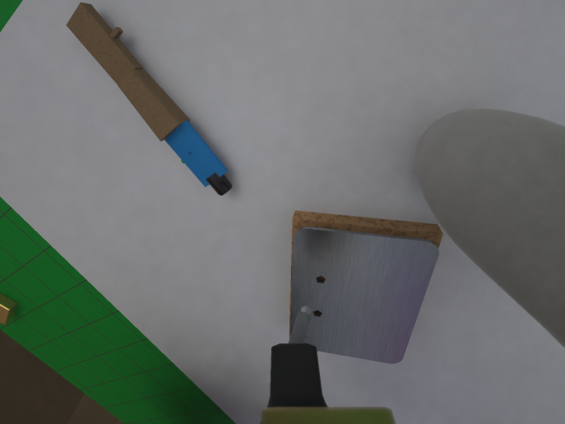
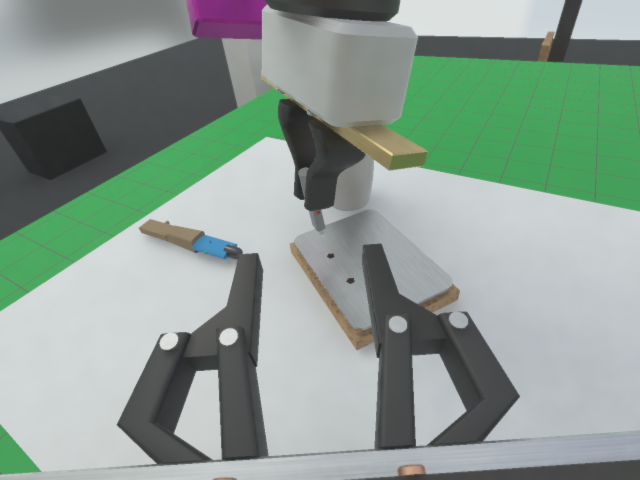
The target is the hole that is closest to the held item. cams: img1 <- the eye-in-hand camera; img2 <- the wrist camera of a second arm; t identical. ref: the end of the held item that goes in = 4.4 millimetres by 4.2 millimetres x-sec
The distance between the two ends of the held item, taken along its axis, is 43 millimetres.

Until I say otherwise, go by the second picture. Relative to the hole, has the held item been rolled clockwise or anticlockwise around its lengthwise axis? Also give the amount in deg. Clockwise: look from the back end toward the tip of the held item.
Can't tell exactly from this view: probably between 21° clockwise and 13° anticlockwise. I'd look again from closer, or from another side.
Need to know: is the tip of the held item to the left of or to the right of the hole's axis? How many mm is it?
4.7 mm left
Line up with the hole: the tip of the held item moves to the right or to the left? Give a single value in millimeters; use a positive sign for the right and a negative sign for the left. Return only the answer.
4.7
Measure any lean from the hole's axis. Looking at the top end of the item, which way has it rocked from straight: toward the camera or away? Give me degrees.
Toward the camera, 4°
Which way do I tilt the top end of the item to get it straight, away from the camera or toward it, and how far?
Away from the camera, 4 degrees
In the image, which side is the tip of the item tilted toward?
Right
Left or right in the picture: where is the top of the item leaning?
Left
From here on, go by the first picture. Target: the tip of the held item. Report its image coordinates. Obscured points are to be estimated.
(306, 309)
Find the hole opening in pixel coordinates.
(320, 279)
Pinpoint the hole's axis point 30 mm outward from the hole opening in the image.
(316, 329)
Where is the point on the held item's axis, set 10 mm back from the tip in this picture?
(301, 327)
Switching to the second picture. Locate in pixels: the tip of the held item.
(320, 232)
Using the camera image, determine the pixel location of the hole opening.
(330, 255)
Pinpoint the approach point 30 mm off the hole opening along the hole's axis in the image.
(327, 217)
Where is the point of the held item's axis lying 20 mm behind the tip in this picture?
(314, 206)
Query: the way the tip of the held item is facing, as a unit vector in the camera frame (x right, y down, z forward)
[0.18, 0.70, 0.69]
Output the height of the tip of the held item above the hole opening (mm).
20.6
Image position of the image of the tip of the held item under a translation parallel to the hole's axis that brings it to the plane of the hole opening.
(323, 258)
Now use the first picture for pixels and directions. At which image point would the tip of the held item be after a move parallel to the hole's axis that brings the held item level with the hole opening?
(311, 277)
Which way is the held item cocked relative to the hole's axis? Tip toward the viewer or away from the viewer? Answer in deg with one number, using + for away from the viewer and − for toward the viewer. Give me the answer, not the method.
-2
